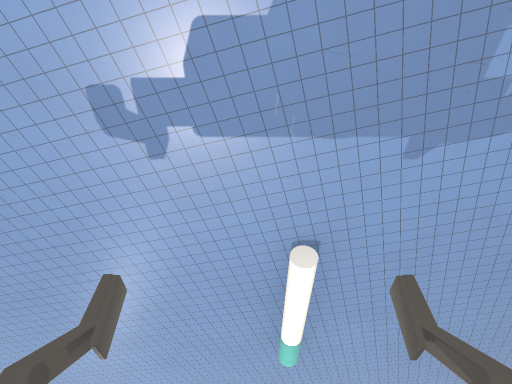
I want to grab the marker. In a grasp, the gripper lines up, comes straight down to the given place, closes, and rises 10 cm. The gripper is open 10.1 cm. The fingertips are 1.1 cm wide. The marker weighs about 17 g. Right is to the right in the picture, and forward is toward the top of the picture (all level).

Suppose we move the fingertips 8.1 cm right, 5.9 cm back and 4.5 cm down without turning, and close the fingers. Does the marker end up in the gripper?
No.

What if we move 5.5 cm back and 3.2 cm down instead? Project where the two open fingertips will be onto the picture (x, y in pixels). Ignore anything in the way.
(165, 286) and (349, 286)

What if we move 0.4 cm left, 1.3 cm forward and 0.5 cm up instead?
(97, 273) and (392, 273)

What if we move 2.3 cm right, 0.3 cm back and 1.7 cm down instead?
(193, 250) and (435, 251)

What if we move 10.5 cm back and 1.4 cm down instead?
(174, 356) and (340, 357)

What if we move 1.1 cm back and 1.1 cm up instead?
(123, 324) and (392, 324)
